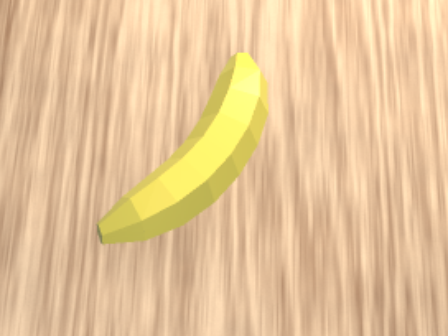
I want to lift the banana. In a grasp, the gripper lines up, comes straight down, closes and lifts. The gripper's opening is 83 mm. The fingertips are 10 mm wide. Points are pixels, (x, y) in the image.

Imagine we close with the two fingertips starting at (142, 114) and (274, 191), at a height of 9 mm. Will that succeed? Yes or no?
Yes
